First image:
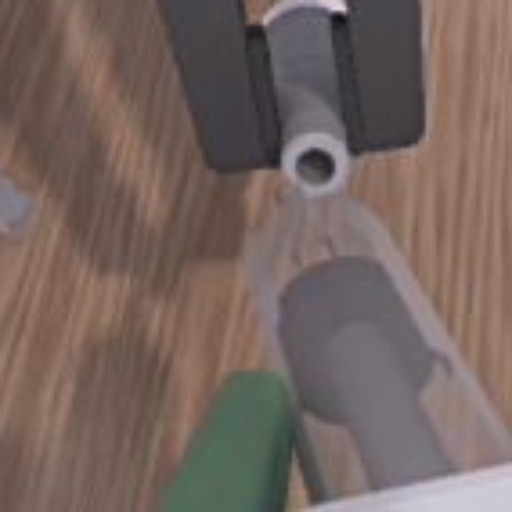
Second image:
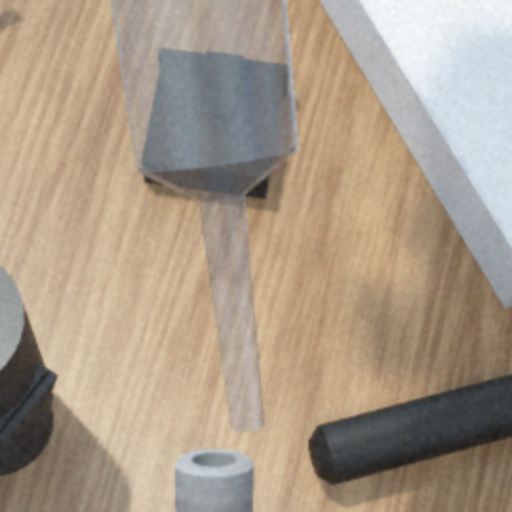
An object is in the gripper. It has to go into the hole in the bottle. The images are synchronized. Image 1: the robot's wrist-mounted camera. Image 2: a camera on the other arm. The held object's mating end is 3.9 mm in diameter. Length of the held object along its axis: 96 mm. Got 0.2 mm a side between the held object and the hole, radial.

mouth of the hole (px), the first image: (315, 167)
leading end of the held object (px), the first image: (288, 193)
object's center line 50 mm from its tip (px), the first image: (371, 385)
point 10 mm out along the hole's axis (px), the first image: (316, 198)
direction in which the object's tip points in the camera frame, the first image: [-0.20, -0.13, 0.97]
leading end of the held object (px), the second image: (247, 426)
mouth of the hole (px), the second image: (214, 459)
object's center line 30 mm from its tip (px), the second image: (205, 62)
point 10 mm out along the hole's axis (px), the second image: (214, 349)
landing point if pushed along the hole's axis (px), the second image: (247, 454)
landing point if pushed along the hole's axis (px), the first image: (288, 185)
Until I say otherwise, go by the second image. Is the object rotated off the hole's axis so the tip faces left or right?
right
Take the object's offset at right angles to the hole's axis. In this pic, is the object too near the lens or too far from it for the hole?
Too far
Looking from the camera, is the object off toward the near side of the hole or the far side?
Far side
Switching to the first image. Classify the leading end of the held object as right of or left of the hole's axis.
left
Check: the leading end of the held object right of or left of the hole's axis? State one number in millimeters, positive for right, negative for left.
-2.8
